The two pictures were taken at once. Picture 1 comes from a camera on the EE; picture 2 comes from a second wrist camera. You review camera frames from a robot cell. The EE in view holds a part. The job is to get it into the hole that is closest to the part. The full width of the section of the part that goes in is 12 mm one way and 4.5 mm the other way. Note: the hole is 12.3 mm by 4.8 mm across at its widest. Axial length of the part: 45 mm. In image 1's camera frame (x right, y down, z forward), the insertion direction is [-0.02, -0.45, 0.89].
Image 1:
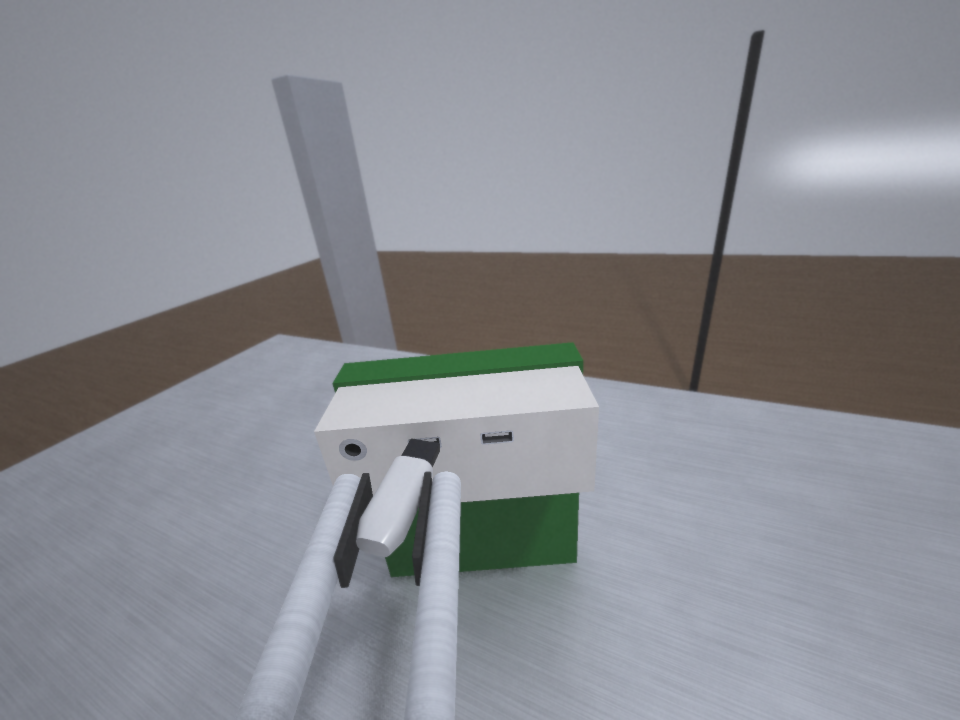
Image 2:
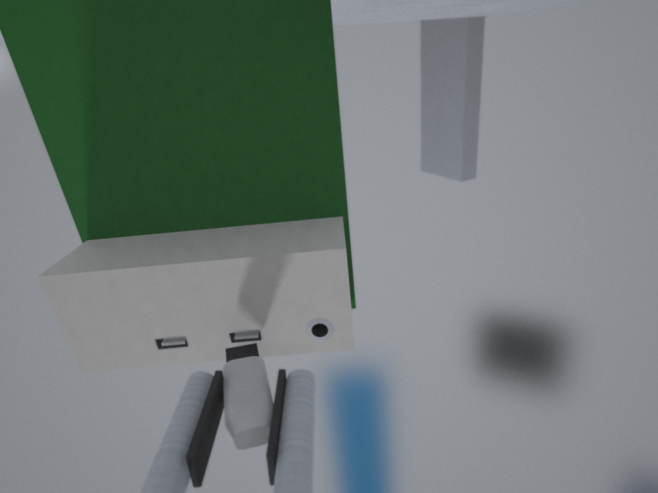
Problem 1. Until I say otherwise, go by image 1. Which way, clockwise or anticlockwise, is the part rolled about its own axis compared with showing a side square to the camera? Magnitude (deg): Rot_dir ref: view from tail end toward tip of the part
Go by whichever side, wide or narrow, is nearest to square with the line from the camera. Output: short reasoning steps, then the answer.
Across its tip, its midline runs from x=411, y=442 to x=440, y=446
Square to the camera, that would run from x=412, y=437 to x=439, y=451
So it's rolled about 25° anticlockwise
Answer: Anticlockwise, 25°
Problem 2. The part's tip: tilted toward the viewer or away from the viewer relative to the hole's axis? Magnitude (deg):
Toward, 7°
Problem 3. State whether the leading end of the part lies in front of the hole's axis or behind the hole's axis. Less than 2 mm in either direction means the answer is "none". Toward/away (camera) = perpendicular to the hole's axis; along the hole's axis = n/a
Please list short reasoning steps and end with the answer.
Image 1: tip at x=425, y=444, hole at x=424, y=443
Image 2: tip at x=241, y=350, hole at x=245, y=336
Let g be the gap along the axis, d the offset away from image 1's camera, and s the offset to the right in image 1
s ≈ 0.4 mm
In image 1 it looks 0.2 mm out along the axis: 0.64 g + 0.76 d = 0.2
In image 2 it looks 5.3 mm out along the axis: 0.62 g - 0.78 d + 0.11 s = 5.3
Solving: g = 4.3 mm, d = -3.3 mm
Answer: In front
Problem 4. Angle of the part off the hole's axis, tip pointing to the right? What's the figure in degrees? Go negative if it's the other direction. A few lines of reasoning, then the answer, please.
Tip at x=425, y=444
30 mm back along its center line: x=393, y=506
If it were straight, that would be at x=416, y=504
The difference has a component of 22.6 px to the left
At about 3.05 px/mm, that's 22.6 / 3.05 = 7.4 mm
Its tail end leans asin(7.4 / 30) = 14° that way, so its tip points to the right
Answer: +14
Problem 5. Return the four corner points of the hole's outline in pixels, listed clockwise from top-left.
x=408, y=440, x=438, y=437, x=440, y=447, x=410, y=449
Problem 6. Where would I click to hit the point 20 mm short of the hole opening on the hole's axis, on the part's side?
x=419, y=479
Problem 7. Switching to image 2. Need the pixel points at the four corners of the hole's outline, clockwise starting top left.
x=229, y=333, x=259, y=330, x=261, y=340, x=231, y=342
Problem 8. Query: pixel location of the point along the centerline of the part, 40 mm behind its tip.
x=251, y=425
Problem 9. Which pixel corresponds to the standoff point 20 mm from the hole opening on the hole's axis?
x=235, y=371
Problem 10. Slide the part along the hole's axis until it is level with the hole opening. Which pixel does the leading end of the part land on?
x=243, y=343
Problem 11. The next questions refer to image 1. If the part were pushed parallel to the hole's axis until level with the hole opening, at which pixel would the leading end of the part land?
x=426, y=437
